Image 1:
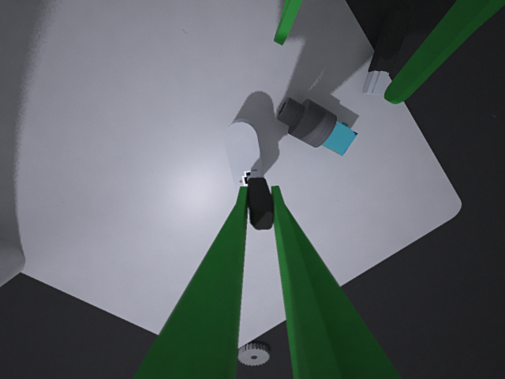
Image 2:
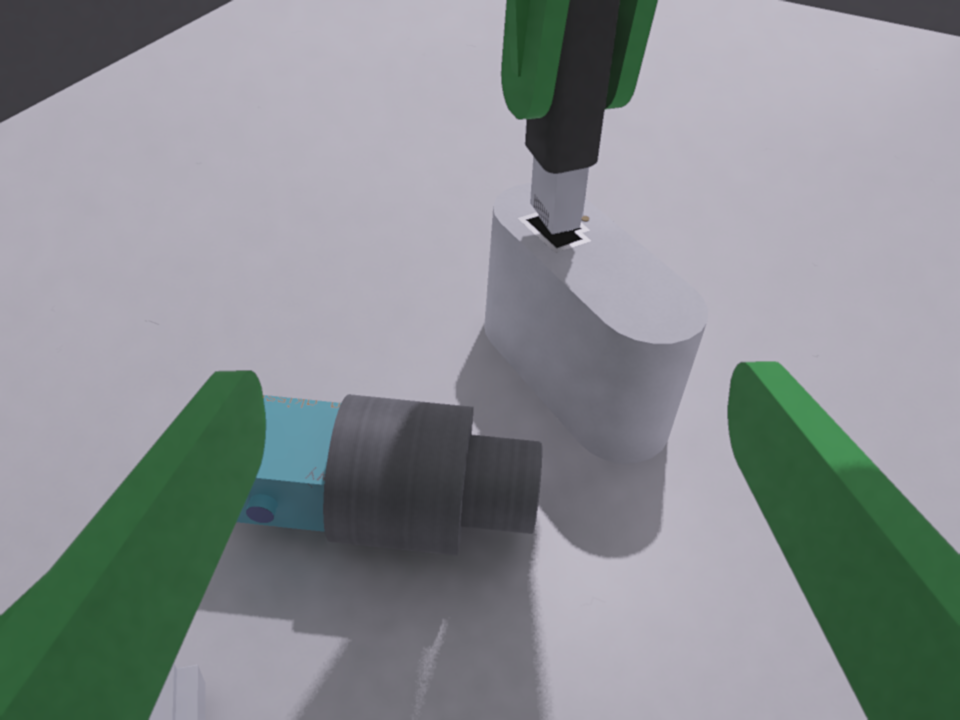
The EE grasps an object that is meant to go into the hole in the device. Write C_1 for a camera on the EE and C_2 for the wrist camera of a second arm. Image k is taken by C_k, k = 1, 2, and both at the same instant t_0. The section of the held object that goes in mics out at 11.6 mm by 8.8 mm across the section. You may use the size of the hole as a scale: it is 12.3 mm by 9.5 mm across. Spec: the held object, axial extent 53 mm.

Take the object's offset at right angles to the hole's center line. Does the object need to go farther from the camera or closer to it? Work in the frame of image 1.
Farther from the camera, by 2.9 mm.
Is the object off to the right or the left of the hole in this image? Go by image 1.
The right
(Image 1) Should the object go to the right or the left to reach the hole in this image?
The left
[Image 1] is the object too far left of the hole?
no
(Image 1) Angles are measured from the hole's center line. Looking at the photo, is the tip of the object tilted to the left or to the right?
To the left.
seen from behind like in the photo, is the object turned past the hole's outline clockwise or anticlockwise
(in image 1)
clockwise
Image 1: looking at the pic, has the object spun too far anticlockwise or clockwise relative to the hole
clockwise
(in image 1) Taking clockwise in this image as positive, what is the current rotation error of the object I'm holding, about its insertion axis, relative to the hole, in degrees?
+11°
